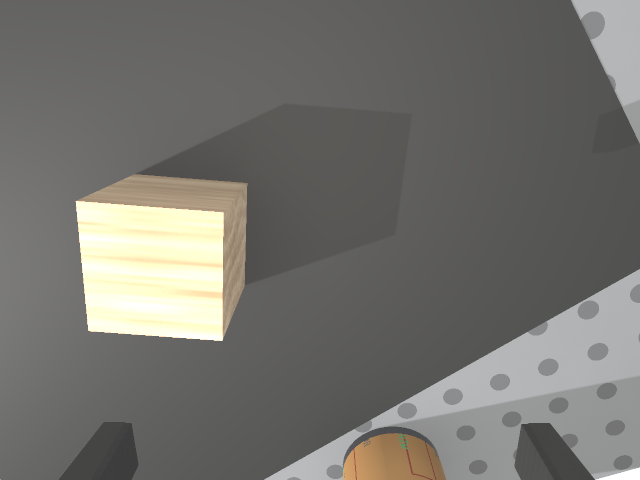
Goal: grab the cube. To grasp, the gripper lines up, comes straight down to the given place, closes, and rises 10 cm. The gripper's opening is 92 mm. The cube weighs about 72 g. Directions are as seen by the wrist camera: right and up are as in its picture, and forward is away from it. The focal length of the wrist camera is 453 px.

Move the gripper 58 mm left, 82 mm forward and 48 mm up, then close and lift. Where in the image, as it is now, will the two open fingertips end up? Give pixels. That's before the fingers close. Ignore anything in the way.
[77, 242] and [294, 241]

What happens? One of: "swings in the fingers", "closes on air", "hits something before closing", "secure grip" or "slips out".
secure grip

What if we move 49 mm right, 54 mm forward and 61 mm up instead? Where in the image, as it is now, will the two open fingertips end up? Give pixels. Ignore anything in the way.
[330, 206] and [586, 206]

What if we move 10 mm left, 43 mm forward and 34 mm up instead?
[158, 284] and [431, 284]

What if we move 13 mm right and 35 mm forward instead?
[221, 394] and [510, 394]

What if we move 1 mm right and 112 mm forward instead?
[231, 340] and [419, 340]

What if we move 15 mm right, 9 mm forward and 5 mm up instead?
[208, 409] and [562, 410]

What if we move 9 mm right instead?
[174, 443] and [556, 444]
